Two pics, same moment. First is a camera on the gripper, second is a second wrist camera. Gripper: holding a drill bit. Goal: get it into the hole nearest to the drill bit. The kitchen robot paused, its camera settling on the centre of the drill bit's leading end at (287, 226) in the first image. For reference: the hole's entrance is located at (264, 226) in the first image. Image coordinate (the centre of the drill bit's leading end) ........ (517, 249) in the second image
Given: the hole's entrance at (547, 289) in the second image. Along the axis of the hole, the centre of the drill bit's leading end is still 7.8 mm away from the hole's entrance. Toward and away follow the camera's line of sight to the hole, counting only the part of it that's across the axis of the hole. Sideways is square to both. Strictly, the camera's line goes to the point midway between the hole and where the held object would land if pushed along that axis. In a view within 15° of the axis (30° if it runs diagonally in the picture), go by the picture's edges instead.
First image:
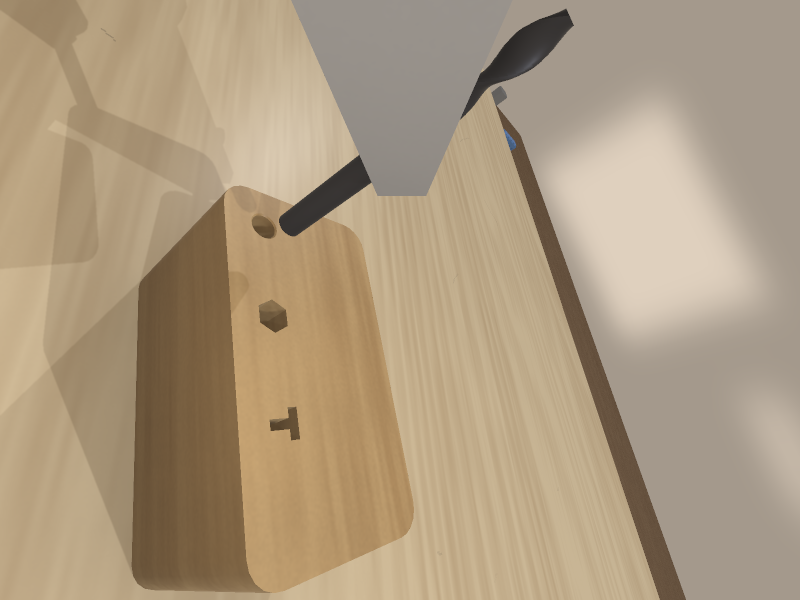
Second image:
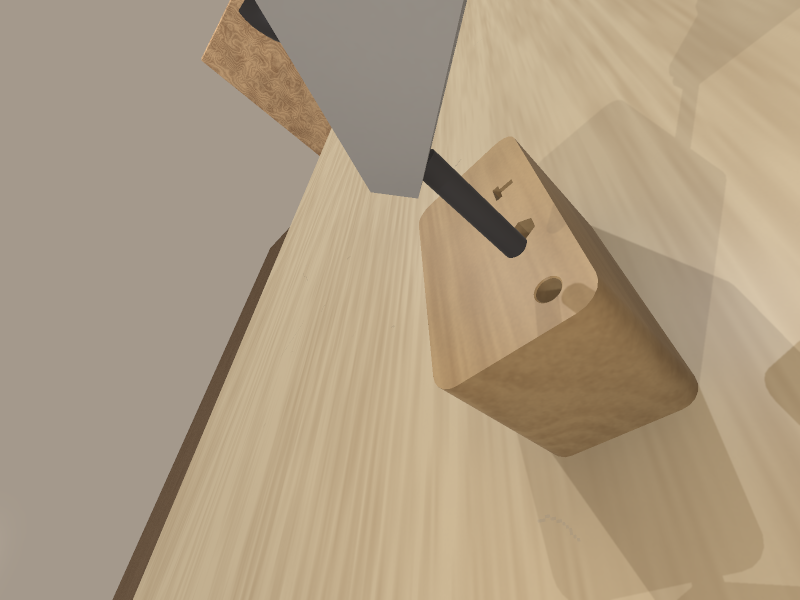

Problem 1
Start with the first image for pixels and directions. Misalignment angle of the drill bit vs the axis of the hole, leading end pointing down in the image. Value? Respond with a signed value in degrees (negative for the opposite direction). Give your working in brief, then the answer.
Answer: Leading end at (287, 226)
50 mm back along its center line: (539, 39)
If it were straight, that would be at (532, 25)
The difference has a component of 14.9 px down in the image
At about 8.87 px/mm, that's 14.9 / 8.87 = 1.7 mm
Its rear end leans asin(1.7 / 50) = 2° that way, so its leading end points up in the image
=> -2

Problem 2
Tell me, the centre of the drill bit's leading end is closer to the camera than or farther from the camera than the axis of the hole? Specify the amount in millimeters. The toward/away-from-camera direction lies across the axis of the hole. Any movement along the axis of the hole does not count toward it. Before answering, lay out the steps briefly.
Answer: The first image: leading end at (287, 226), hole at (264, 226)
The second image: leading end at (517, 249), hole at (547, 289)
Let g be the gap along the axis, d the offset away from the first image's camera, and s the offset downward in the first image
s ≈ 2.9 mm
In the first image it looks 3.2 mm out along the axis: 0.73 g + 0.68 d - 0.02 s = 3.2
In the second image it looks 8.8 mm out along the axis: 0.74 g - 0.36 d + 0.57 s = 8.8
Solving: g = 7.9 mm, d = -3.7 mm
=> closer, 3.7 mm

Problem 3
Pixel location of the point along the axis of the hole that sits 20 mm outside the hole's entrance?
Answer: (327, 171)

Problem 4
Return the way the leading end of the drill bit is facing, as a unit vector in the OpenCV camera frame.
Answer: [-0.76, 0.34, 0.55]

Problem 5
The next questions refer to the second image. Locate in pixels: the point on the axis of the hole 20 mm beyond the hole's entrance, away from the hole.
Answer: (476, 224)

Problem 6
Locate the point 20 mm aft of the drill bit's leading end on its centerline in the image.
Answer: (440, 176)

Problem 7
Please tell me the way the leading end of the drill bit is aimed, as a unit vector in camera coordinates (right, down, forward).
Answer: [0.74, 0.52, 0.44]

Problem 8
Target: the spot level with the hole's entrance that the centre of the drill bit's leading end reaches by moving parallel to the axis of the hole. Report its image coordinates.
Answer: (542, 272)

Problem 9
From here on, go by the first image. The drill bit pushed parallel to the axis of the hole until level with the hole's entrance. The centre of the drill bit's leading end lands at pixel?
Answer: (264, 245)
